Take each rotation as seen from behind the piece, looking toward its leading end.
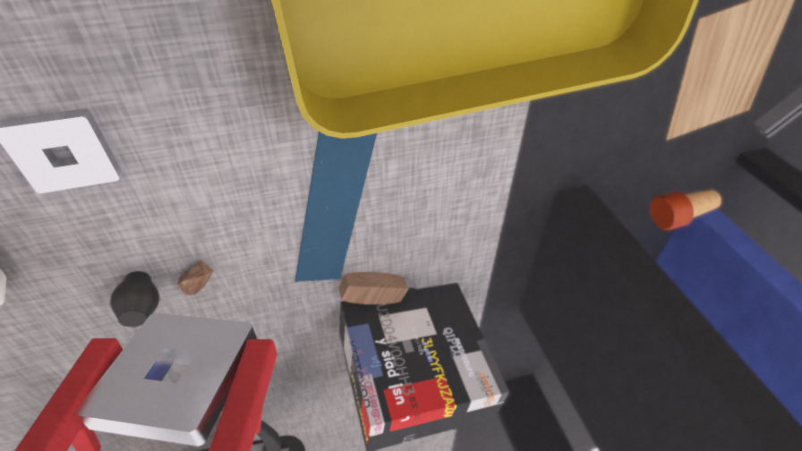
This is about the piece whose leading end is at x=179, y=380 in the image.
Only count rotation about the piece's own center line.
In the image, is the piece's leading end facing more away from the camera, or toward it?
Away
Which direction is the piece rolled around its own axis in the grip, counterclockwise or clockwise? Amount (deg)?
9° clockwise
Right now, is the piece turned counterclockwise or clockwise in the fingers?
Clockwise
